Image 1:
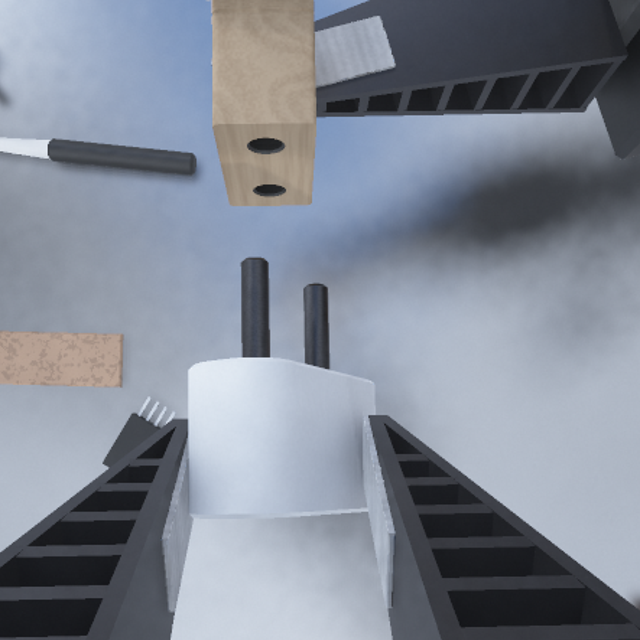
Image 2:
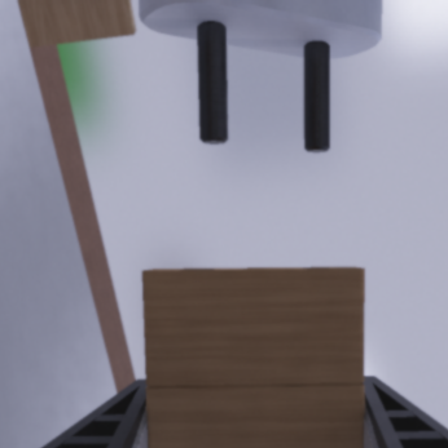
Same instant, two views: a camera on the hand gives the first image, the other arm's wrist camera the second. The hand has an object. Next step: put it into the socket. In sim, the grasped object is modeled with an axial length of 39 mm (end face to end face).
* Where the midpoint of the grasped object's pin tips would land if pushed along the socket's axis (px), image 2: (269, 268)
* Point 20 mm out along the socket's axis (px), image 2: (252, 143)
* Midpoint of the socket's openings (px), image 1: (267, 169)
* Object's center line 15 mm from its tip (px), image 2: (266, 47)
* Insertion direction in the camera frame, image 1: [-0.02, -0.99, 0.13]
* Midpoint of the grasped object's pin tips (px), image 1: (287, 273)
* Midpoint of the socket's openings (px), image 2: (254, 268)
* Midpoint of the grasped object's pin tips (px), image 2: (267, 147)
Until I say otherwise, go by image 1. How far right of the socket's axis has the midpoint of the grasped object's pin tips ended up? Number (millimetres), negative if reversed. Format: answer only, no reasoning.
+3.0
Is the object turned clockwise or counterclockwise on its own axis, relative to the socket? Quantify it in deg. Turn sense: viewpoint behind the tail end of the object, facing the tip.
Counterclockwise, 31°
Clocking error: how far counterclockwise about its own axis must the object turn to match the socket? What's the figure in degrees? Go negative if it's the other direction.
-31
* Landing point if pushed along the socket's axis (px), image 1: (285, 163)
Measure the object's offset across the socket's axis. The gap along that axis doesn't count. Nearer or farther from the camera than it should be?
nearer
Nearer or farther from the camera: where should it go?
farther
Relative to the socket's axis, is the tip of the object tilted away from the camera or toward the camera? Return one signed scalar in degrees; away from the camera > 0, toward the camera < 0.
0
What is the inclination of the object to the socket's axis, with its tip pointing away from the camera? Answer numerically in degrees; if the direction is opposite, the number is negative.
0
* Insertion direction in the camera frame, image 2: [0.01, 0.99, 0.13]
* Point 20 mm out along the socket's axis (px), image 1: (269, 283)
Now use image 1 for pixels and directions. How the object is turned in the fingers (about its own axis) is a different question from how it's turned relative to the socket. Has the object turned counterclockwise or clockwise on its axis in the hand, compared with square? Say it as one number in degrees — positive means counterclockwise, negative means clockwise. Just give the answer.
+31
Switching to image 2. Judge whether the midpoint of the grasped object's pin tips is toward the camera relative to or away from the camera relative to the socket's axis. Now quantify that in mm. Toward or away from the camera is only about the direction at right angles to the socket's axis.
Toward, 3.0 mm
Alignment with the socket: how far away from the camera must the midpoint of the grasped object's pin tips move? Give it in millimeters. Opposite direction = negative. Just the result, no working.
+3.0
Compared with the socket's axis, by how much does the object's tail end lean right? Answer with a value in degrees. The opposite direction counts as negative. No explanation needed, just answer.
0
